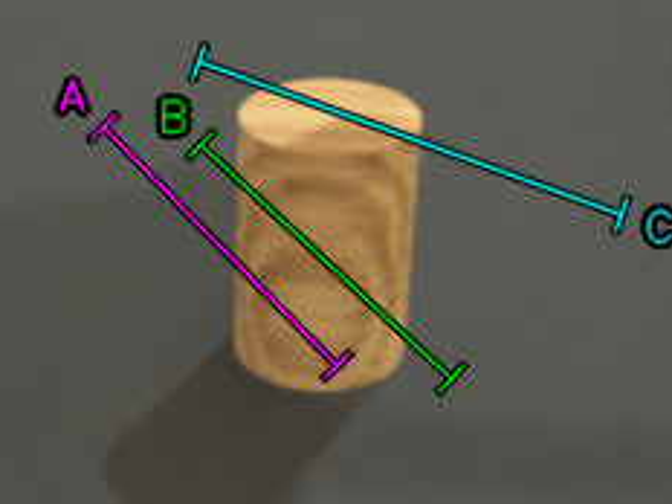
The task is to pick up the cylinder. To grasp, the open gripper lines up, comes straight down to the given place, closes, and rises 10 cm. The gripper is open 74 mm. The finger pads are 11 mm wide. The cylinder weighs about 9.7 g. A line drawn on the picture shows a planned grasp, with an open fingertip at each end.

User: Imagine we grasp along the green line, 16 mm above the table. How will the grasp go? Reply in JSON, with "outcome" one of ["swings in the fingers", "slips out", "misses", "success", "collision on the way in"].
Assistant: {"outcome": "success"}
